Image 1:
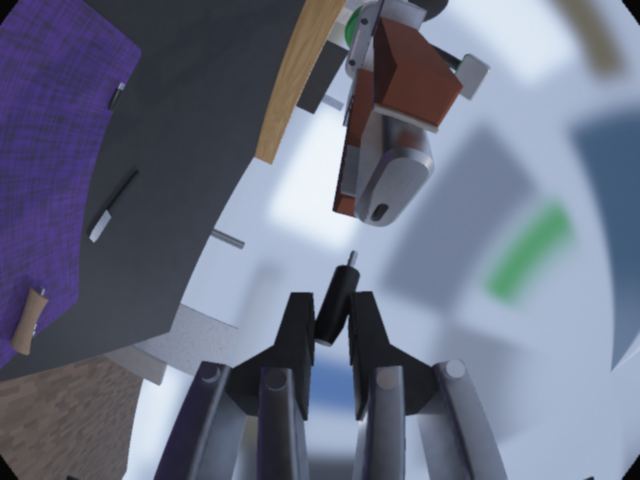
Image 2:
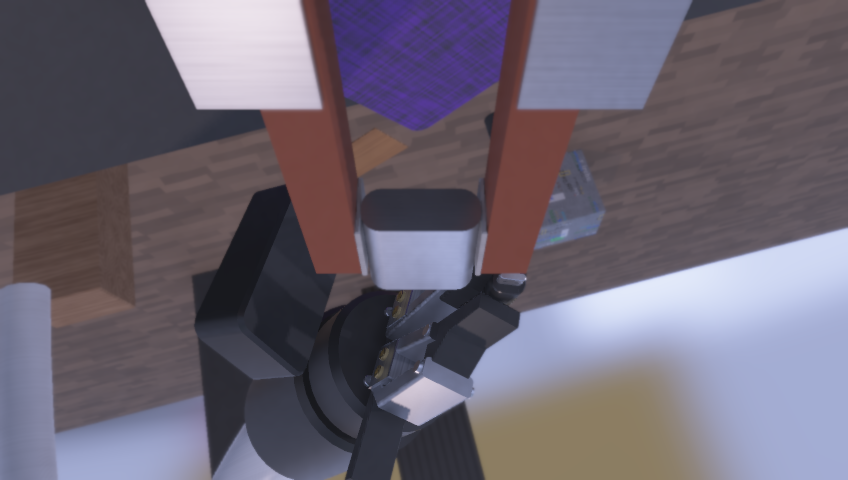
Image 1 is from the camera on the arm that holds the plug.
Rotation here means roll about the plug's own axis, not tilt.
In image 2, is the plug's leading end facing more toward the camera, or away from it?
Toward
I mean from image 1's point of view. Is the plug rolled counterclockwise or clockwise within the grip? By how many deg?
9 degrees clockwise
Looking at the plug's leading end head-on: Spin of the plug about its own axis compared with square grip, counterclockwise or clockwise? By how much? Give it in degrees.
9 degrees counterclockwise
